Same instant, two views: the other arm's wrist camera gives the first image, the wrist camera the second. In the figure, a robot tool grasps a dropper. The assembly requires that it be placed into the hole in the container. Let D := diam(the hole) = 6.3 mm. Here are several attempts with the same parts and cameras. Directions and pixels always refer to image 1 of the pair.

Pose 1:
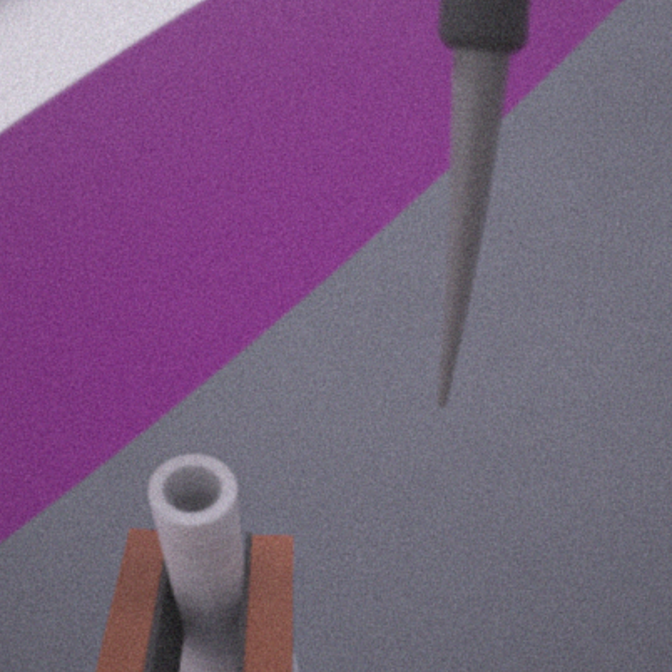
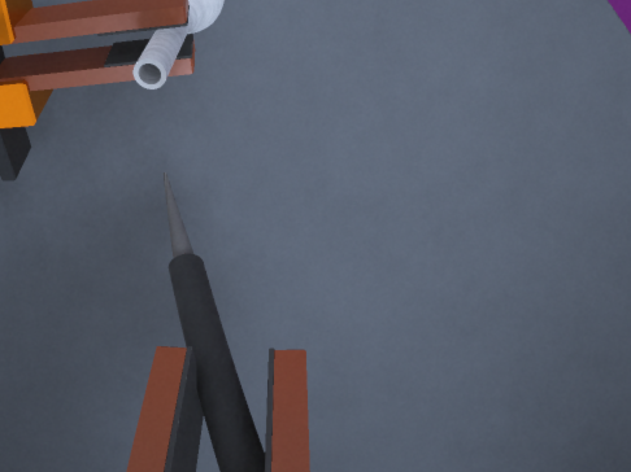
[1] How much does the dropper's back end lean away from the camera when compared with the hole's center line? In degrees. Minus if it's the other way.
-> 19
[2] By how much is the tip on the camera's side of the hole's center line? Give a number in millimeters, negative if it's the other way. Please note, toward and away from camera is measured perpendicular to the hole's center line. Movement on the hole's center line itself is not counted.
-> -3.7
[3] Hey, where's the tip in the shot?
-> [441, 404]
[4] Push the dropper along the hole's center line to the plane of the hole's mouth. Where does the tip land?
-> [424, 472]
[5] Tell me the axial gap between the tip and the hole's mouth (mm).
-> 11.4 mm

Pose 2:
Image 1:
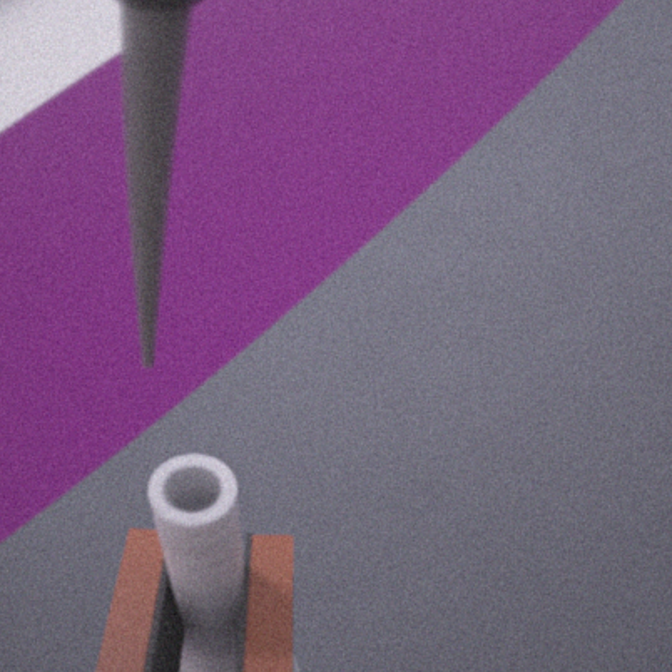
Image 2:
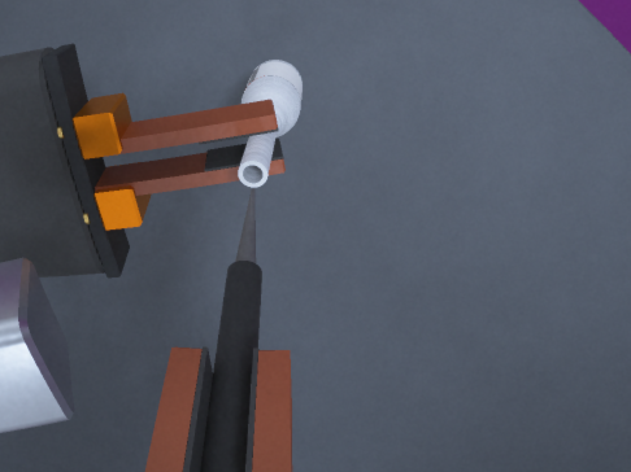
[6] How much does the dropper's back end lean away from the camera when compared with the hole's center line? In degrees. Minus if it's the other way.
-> 1
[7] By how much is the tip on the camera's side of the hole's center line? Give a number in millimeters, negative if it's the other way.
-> -3.2
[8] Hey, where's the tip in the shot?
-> [148, 364]
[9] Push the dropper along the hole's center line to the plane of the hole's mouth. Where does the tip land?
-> [167, 467]
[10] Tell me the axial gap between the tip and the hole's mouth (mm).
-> 16.2 mm

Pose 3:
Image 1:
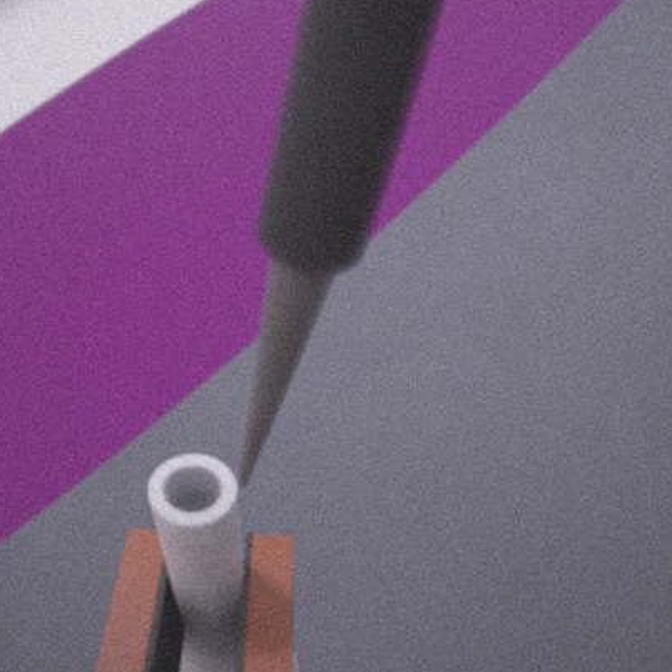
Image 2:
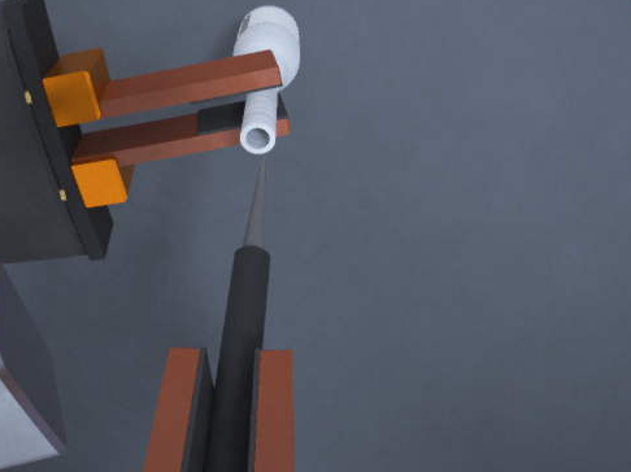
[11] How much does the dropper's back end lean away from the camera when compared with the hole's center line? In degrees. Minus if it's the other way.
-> -6
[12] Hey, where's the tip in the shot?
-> [242, 483]
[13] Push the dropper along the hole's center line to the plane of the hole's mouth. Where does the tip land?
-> [242, 484]
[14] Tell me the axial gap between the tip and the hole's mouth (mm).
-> 0.2 mm

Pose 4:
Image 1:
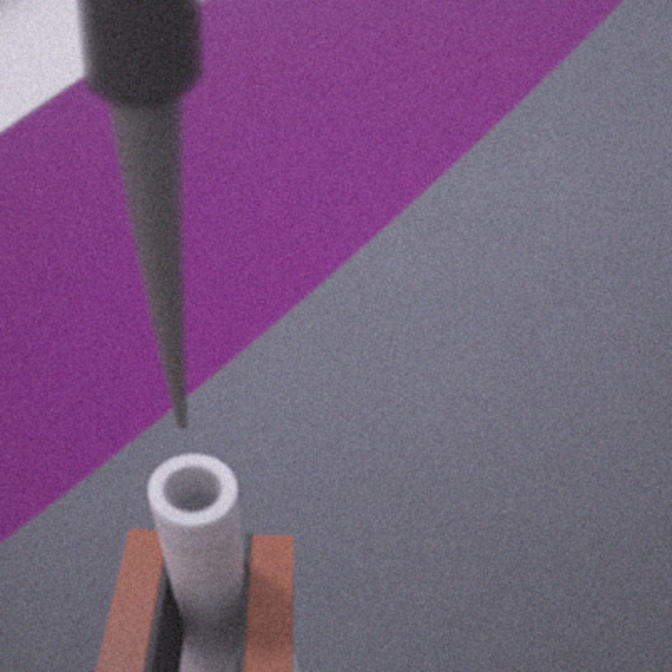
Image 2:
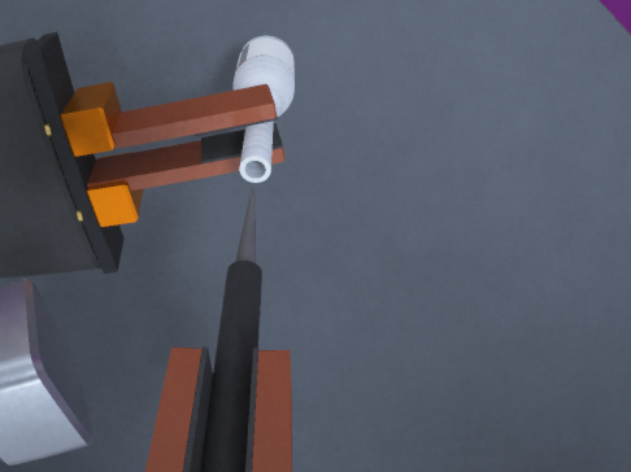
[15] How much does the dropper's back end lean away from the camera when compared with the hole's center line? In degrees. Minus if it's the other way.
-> 0
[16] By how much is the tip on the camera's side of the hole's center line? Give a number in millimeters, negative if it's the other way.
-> 0.0
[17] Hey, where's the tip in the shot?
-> [182, 424]
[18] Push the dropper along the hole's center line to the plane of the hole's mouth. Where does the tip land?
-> [192, 488]
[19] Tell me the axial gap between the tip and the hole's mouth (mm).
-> 10.8 mm
